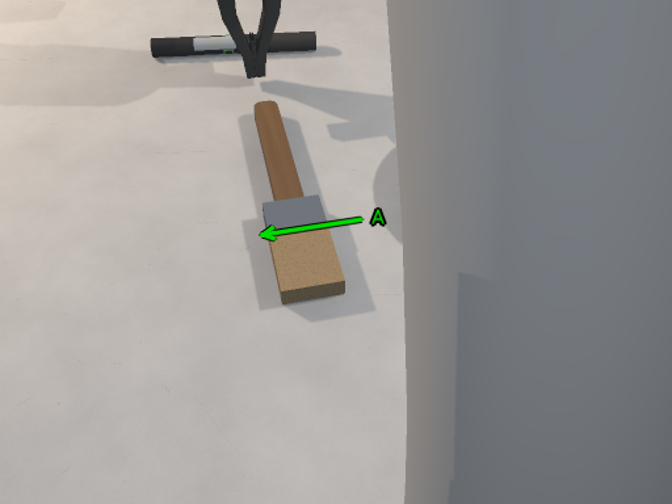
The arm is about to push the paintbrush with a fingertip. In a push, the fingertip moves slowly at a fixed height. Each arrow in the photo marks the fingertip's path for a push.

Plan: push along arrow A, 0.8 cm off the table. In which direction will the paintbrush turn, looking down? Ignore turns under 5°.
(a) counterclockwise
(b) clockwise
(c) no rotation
b
